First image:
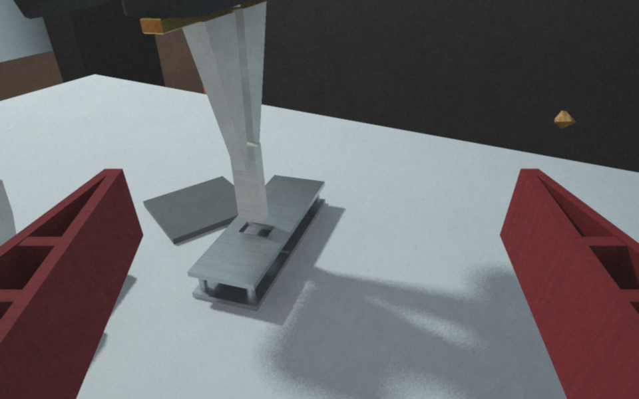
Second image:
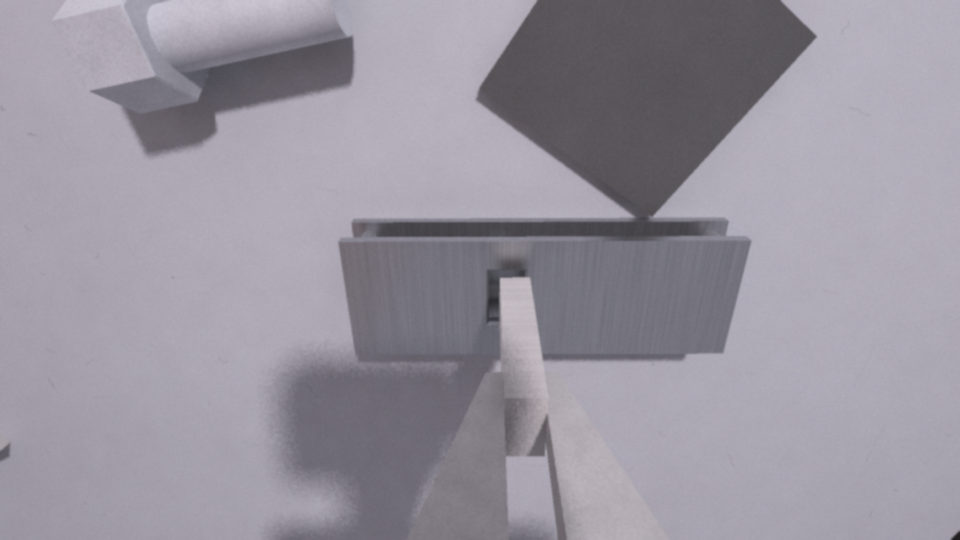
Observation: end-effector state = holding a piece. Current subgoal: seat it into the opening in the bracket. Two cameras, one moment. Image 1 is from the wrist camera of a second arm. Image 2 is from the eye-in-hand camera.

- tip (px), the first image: [253, 217]
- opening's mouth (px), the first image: [257, 228]
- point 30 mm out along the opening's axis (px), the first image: [252, 189]
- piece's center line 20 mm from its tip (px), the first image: [250, 191]
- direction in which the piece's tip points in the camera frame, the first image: [0.03, 0.86, 0.51]
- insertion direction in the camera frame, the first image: [0.03, 0.86, 0.51]
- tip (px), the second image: [514, 301]
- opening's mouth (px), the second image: [506, 297]
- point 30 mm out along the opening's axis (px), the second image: [510, 354]
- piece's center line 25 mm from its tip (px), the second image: [518, 350]
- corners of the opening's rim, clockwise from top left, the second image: [488, 271], [525, 271], [523, 322], [489, 322]
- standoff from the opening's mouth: 7 mm
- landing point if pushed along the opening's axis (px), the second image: [513, 290]
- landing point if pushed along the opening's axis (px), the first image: [254, 226]
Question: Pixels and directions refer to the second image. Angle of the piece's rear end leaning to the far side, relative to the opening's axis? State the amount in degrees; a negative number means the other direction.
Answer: 0
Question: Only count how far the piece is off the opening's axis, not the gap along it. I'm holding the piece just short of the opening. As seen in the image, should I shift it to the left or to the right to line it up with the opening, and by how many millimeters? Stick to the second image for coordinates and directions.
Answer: To the left, 2 mm
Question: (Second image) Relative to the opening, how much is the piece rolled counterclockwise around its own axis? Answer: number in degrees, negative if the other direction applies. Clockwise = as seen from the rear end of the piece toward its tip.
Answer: 0
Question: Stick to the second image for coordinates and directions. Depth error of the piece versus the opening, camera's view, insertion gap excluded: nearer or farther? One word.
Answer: nearer
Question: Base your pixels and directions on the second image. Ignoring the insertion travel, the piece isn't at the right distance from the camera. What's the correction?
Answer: Move it farther from the camera.
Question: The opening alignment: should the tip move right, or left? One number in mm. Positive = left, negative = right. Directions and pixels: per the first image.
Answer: -1
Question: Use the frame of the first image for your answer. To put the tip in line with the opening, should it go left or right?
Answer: right
